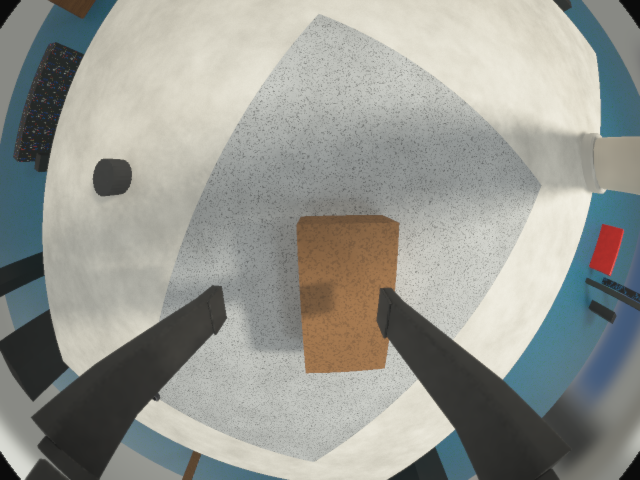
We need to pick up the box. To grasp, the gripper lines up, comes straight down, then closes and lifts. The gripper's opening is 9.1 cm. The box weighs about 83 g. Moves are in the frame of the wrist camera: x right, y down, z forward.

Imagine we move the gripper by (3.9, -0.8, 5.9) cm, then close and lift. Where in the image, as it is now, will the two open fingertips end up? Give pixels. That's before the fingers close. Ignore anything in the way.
(297, 276) and (406, 275)

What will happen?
It's held firmly, and lifts cleanly.
